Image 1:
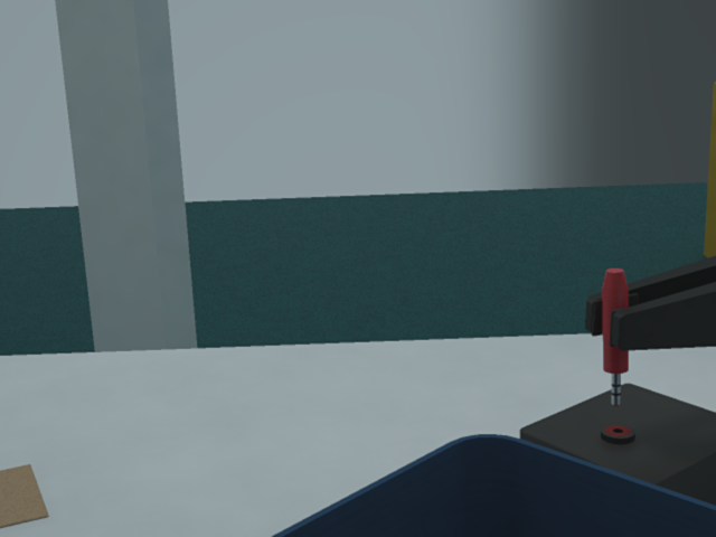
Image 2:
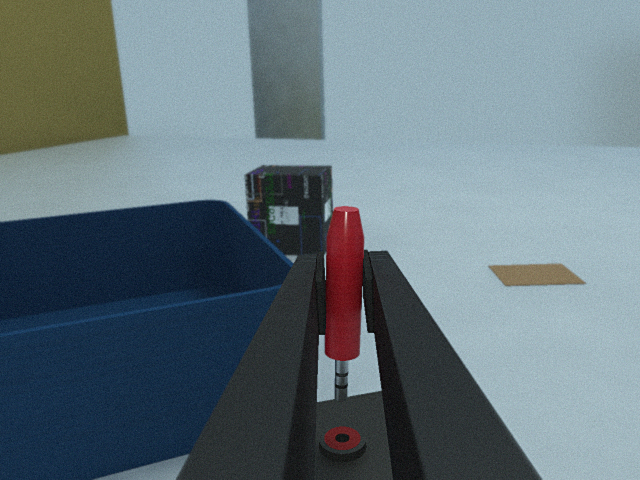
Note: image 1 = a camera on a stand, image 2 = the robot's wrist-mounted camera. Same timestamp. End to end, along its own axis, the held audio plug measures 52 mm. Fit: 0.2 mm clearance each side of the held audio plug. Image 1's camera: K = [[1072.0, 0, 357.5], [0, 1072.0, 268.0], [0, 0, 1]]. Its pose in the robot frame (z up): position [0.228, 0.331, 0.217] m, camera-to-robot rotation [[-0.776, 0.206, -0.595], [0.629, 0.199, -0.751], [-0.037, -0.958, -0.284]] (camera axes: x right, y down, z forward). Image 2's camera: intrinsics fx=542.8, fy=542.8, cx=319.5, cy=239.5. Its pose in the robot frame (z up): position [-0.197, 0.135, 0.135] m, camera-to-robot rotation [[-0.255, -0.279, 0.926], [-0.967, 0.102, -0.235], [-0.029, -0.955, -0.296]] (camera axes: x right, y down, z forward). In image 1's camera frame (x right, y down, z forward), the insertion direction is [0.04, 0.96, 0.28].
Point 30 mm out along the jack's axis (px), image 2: (340, 338)
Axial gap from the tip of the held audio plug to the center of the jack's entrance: 11 mm
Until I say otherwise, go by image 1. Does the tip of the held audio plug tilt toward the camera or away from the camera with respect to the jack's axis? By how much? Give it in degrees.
Toward, 1°
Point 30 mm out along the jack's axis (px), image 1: (620, 356)
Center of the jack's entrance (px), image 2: (342, 438)
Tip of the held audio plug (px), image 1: (616, 404)
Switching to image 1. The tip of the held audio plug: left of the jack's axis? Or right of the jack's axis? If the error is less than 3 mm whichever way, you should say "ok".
ok
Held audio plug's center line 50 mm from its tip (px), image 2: (346, 217)
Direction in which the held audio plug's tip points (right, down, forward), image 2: [-0.02, 0.96, 0.28]
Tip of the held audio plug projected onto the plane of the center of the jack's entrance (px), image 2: (341, 434)
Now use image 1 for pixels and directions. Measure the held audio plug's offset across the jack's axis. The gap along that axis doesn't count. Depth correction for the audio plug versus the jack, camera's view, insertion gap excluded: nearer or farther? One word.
farther
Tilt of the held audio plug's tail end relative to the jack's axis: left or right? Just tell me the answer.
Left
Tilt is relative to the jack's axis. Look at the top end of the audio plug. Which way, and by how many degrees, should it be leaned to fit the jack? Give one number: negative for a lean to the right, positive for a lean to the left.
-2°
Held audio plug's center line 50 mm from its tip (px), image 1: (614, 276)
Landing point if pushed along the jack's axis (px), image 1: (615, 431)
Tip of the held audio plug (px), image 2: (340, 399)
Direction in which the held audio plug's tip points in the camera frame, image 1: [0.07, 0.97, 0.25]
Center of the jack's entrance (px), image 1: (618, 430)
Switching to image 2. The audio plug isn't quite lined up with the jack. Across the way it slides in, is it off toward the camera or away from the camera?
away
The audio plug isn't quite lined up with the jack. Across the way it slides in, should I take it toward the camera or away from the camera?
toward
